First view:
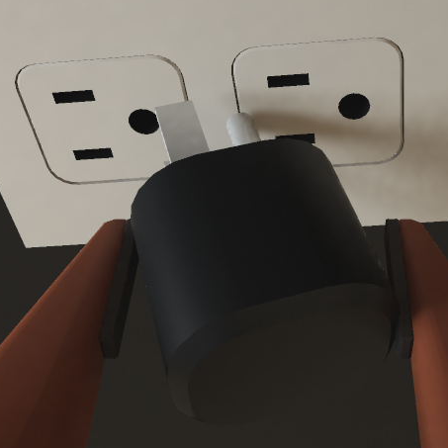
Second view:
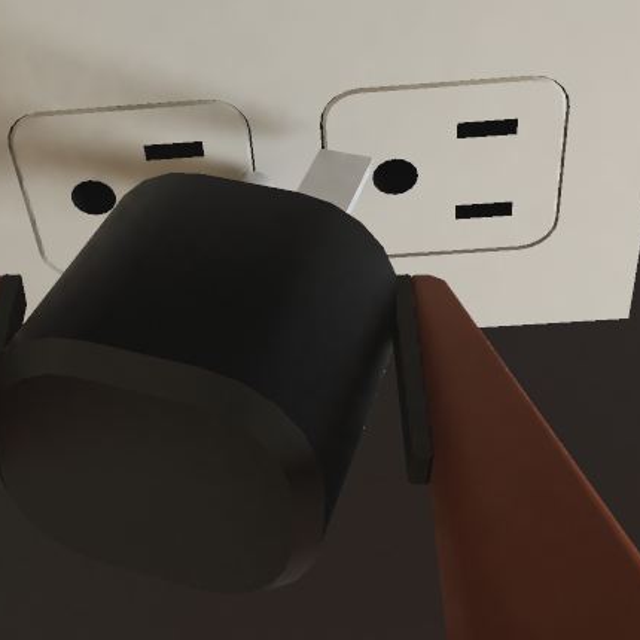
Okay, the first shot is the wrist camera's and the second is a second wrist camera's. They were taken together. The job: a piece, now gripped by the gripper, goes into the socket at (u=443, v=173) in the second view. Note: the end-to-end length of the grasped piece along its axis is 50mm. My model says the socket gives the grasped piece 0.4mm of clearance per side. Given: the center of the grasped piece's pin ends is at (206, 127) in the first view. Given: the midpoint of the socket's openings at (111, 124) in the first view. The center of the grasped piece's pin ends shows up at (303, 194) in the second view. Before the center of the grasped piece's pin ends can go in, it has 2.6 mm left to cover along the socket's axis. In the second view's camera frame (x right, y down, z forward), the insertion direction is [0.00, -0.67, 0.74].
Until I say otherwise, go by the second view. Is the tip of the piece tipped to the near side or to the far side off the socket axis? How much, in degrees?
far side, 9°
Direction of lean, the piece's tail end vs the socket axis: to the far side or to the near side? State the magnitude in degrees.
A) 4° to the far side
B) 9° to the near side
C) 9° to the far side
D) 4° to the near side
B
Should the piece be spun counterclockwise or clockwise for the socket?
Counterclockwise
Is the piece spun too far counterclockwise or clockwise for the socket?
Clockwise
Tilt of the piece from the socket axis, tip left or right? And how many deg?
right, 17°
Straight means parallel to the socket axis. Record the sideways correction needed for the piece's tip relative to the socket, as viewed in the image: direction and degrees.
Left, 17°
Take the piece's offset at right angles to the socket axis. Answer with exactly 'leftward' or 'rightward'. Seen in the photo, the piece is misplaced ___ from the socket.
leftward
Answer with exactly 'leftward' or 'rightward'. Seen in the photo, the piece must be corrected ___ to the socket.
rightward
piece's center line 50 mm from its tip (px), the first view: (291, 367)
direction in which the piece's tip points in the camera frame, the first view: [-0.31, -0.71, 0.63]
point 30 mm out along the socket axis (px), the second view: (475, 352)
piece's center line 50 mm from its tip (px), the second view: (141, 485)
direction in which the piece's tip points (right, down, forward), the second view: [0.31, -0.55, 0.77]
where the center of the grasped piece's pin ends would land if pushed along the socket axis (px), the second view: (302, 181)
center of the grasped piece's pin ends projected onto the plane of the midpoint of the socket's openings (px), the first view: (207, 119)
